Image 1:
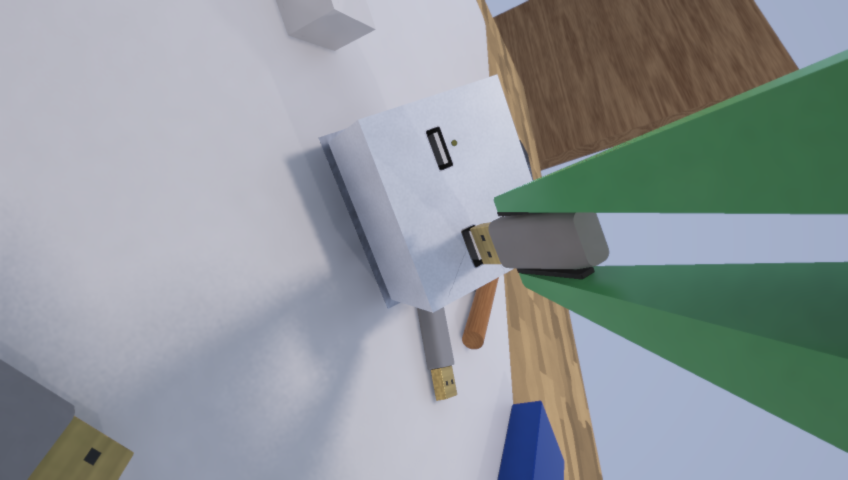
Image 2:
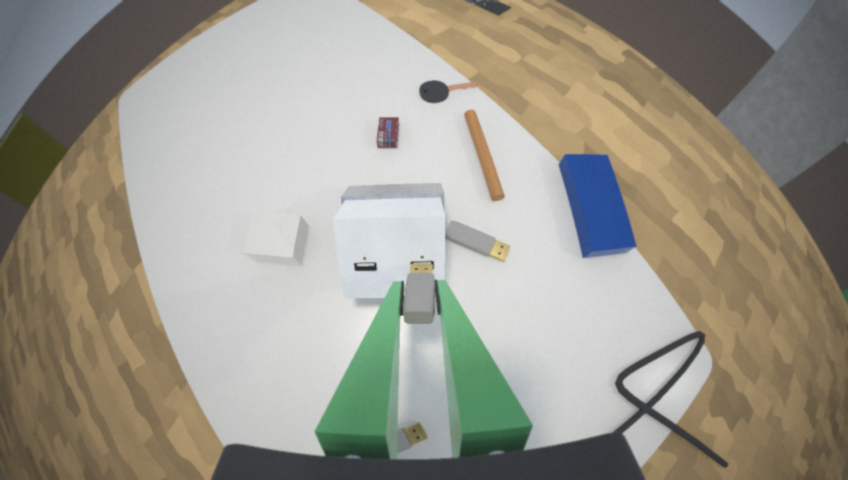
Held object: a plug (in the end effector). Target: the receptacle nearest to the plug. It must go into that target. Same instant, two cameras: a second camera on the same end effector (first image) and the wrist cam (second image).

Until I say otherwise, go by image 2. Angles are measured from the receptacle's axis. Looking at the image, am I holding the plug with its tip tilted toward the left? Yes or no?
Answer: No

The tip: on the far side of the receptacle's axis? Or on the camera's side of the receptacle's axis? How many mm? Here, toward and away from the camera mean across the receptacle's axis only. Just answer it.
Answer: camera's side, 0.7 mm

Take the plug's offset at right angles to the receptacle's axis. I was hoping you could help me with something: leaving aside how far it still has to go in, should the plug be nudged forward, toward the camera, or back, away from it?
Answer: back

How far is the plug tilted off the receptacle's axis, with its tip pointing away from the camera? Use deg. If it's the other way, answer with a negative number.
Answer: 0

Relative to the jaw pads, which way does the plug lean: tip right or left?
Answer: right
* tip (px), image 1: [482, 244]
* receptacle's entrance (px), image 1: [474, 246]
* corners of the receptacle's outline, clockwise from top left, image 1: [461, 230], [474, 224], [488, 261], [475, 268]
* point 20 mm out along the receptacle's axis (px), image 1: [513, 247]
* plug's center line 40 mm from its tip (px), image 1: [573, 237]
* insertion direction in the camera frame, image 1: [-0.43, 0.00, 0.90]
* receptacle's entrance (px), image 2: [422, 265]
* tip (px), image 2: [421, 267]
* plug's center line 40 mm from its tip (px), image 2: [418, 310]
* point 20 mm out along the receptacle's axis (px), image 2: [423, 284]
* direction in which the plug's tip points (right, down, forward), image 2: [0.02, -0.40, 0.92]
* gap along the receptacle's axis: 3.6 mm
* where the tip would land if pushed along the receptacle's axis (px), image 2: [421, 264]
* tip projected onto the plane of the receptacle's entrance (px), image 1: [476, 244]

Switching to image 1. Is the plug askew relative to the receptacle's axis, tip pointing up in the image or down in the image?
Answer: down

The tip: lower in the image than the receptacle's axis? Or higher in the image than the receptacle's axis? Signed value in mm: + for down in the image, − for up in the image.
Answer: -0.7

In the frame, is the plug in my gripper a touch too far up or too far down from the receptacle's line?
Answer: up
